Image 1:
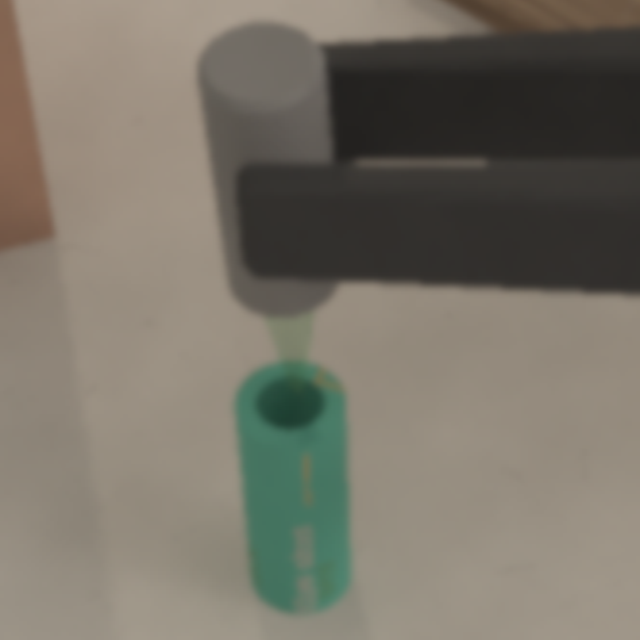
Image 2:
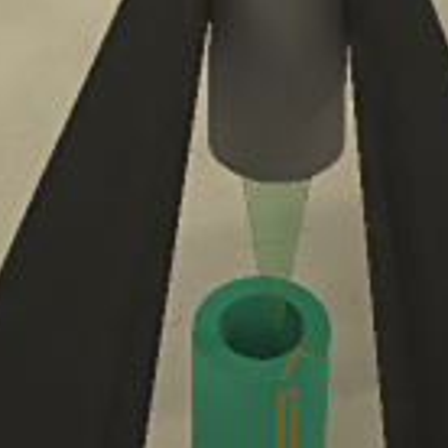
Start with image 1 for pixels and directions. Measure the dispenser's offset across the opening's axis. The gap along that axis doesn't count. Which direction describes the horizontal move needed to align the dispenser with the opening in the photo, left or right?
Left
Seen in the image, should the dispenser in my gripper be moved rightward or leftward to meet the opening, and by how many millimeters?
Leftward, 1 mm
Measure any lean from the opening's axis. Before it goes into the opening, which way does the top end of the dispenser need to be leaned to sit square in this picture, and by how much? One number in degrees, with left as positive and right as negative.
-2.3°
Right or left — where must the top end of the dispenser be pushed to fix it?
It must be pushed to the right.
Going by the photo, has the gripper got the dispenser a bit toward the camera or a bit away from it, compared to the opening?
A bit away from the camera, 1 mm.
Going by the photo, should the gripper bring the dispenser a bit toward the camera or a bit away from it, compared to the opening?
A bit toward the camera, 1 mm.
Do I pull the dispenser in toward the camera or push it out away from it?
Pull it in toward the camera, 1 mm.
